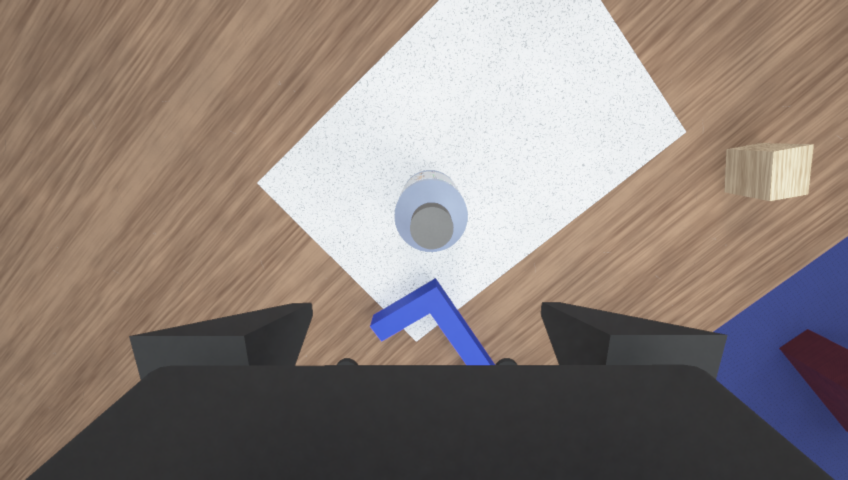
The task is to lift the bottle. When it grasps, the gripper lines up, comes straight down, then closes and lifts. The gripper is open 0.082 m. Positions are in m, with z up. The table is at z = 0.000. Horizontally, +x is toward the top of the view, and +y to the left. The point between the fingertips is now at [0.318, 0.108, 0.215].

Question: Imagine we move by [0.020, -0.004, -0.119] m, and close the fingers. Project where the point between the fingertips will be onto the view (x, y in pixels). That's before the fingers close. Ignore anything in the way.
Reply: [432, 197]

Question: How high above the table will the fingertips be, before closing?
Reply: 0.096 m

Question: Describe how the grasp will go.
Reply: It slips out as the fingers close.

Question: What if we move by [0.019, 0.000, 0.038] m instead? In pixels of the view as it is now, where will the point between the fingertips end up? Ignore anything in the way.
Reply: [427, 310]

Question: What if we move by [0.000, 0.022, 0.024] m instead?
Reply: [353, 345]
